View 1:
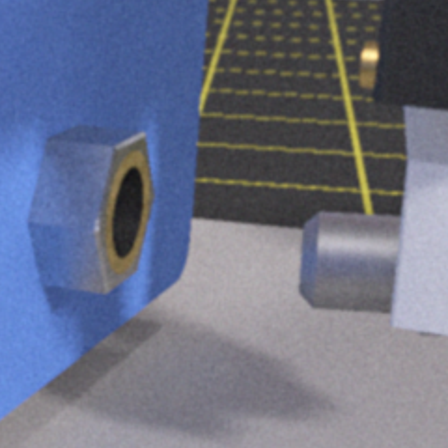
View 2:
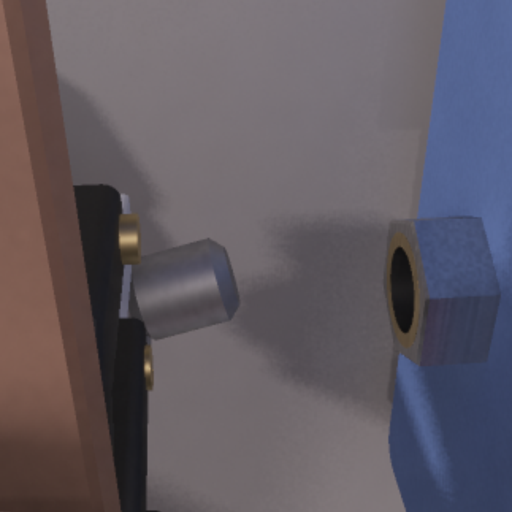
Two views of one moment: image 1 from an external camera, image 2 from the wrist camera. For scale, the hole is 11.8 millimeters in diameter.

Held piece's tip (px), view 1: (301, 259)
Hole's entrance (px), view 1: (127, 212)
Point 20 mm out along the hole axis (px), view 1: (284, 233)
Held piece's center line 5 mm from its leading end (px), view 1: (344, 262)
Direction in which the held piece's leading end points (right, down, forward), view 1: [-0.98, -0.07, 0.21]
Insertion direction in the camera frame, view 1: [-0.90, -0.15, 0.42]
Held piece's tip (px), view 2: (232, 275)
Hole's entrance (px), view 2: (402, 289)
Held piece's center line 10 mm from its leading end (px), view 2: (161, 294)
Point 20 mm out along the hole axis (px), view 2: (255, 298)
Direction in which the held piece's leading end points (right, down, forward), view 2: [0.96, -0.26, -0.07]
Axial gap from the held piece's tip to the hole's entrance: 22.9 mm
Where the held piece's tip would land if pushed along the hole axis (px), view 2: (399, 266)
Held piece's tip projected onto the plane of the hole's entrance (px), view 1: (120, 233)

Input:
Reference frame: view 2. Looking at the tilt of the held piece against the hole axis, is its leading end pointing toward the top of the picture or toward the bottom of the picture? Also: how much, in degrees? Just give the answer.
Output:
Up, 12°

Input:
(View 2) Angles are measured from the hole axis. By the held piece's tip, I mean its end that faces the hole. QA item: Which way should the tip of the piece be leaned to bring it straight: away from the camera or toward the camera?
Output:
The tip should be leaned 7° away from the camera.

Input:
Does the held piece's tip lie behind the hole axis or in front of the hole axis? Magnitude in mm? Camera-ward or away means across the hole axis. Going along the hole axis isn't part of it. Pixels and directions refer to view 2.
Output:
Behind, 0.4 mm
